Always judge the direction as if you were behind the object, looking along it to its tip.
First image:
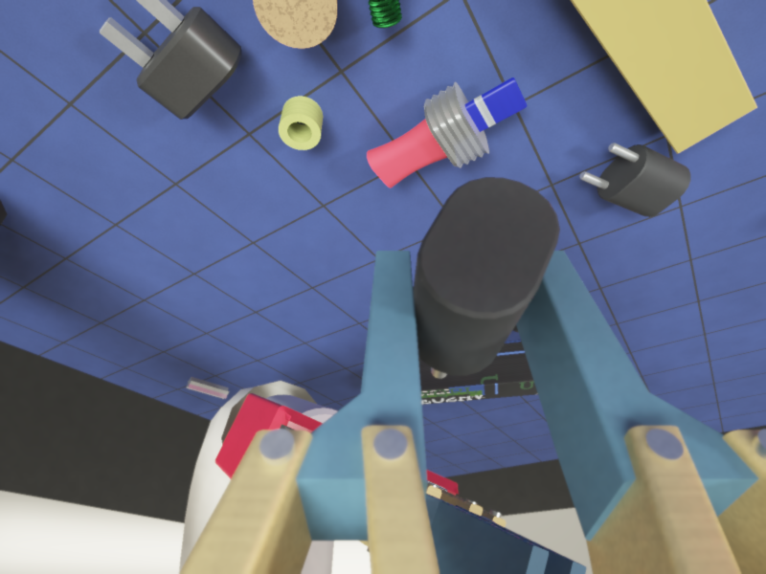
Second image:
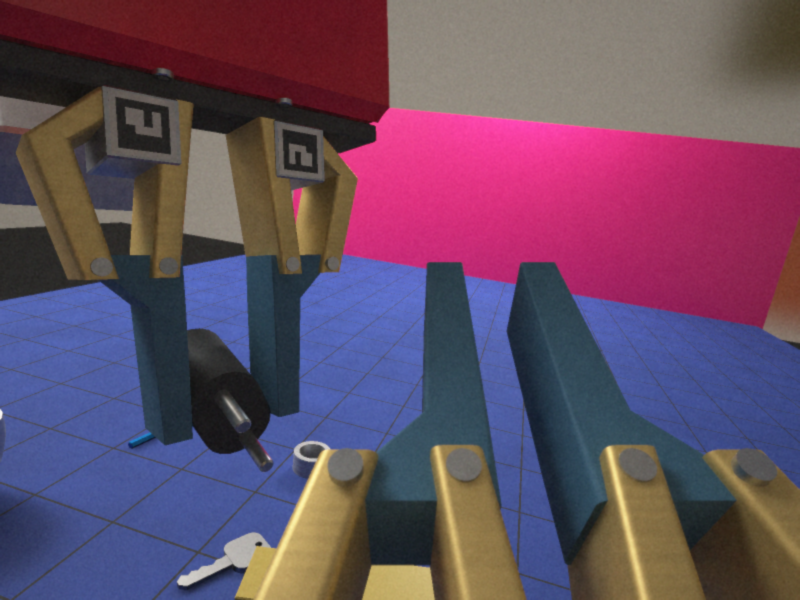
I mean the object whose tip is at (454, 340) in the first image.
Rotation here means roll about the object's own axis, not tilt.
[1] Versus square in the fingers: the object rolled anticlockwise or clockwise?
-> Clockwise
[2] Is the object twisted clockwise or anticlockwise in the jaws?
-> Clockwise
